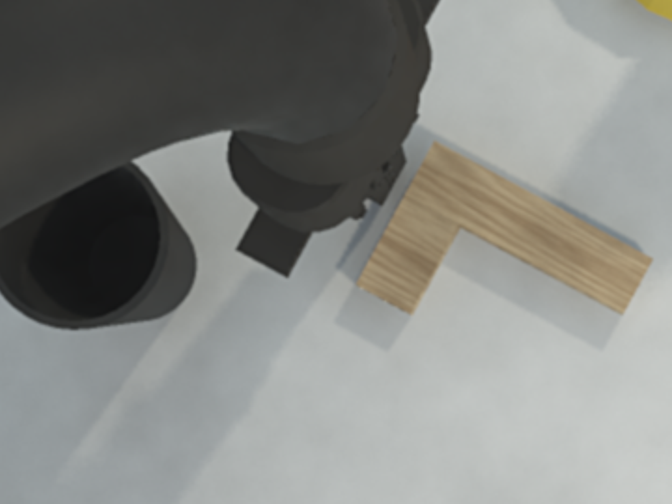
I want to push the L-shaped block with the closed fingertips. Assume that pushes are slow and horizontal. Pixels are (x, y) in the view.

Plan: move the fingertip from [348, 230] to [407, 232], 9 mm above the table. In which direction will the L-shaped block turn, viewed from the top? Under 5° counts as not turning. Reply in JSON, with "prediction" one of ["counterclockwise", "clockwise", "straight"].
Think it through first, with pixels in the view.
In the view, it goes mostly right.
The center of mass is at [494, 236].
The push's line passes through the center of mass.
Pushing right, through the center of mass, slides it with almost no turn.
Answer: {"prediction": "straight"}
